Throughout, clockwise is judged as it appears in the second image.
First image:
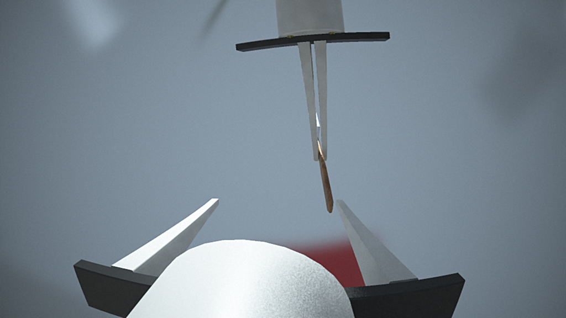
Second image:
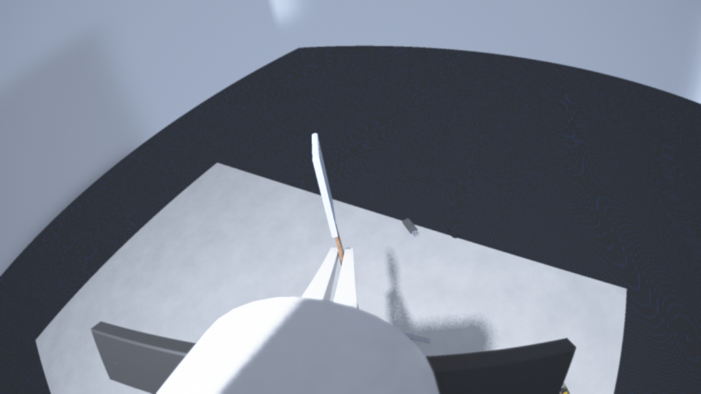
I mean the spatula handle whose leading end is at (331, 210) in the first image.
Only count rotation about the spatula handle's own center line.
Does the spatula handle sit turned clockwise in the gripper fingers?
no
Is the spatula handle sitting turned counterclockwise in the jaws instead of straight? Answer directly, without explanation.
yes
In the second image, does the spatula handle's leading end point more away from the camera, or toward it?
away
